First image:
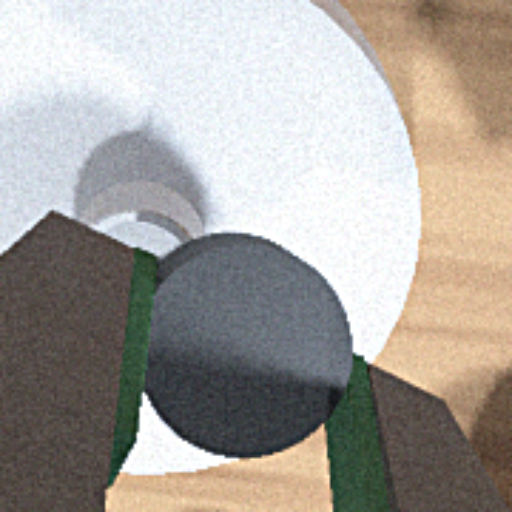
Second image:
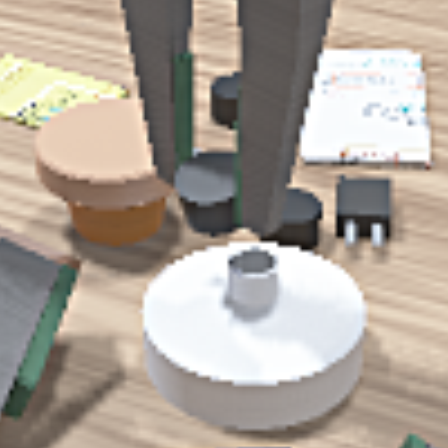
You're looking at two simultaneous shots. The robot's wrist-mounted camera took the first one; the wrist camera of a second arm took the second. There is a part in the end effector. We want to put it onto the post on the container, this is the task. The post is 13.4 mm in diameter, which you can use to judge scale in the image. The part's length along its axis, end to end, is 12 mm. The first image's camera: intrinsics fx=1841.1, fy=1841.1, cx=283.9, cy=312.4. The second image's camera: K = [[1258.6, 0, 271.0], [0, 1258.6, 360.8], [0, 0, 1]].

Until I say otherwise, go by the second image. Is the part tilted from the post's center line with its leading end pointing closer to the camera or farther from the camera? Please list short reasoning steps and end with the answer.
Leading end at (221, 209)
10 mm back along its center line: (213, 181)
If it were straight, that would be at (220, 176)
The difference has a component of 4.3 px closer to the camera
At about 2.21 px/mm, that's 4.3 / 2.21 = 1.9 mm
Its rear end leans asin(1.9 / 10) = 11° that way, so its leading end points farther from the camera
=> farther

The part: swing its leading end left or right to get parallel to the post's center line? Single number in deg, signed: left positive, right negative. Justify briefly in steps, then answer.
Leading end at (221, 209)
10 mm back along its center line: (213, 181)
If it were straight, that would be at (220, 176)
The difference has a component of 7.2 px left
At about 4.06 px/mm, that's 7.2 / 4.06 = 1.8 mm
Its rear end leans asin(1.8 / 10) = 10° that way, so its leading end points right
=> 10

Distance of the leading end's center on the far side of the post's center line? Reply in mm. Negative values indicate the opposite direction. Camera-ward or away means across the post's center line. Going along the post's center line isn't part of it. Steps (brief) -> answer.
The second image: leading end at (221, 209), post at (254, 261)
The first image: leading end at (230, 332), post at (136, 274)
Let g be the gap along the axis, d the offset away from the second image's camera, and s the offset to the right in the second image
s ≈ -8.6 mm
In the second image it looks 12.9 mm out along the axis: 0.8 g + 0.59 d + 0.01 s = 12.9
In the first image it looks 4.2 mm out along the axis: 0.35 g + 0.84 d + 0.41 s = 4.2
Solving: g = 13.6 mm, d = 3.5 mm
=> 3.5
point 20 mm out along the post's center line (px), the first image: (126, 352)
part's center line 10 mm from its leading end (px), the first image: (243, 348)
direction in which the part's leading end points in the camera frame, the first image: [-0.14, -0.13, 0.98]
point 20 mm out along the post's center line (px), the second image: (255, 196)
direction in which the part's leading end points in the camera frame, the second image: [0.16, 0.60, 0.78]
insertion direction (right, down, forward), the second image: [-0.02, 0.76, 0.66]
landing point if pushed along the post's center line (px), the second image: (221, 253)
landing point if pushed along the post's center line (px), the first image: (229, 280)
